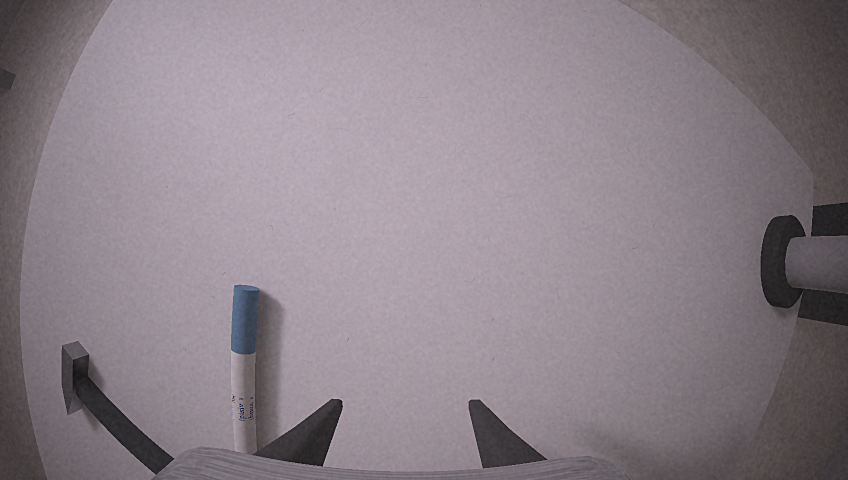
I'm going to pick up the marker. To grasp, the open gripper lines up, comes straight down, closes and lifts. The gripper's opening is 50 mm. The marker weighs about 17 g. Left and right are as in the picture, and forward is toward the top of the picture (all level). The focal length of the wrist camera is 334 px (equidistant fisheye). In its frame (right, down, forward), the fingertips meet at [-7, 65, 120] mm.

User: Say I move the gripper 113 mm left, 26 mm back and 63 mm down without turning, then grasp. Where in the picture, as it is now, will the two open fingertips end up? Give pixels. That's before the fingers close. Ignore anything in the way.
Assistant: [208, 376] and [270, 386]

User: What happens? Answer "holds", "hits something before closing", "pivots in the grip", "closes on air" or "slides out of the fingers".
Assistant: holds

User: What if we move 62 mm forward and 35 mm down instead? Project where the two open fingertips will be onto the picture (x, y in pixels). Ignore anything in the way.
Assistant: [354, 249] and [460, 248]

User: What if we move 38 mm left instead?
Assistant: [258, 394] and [373, 405]
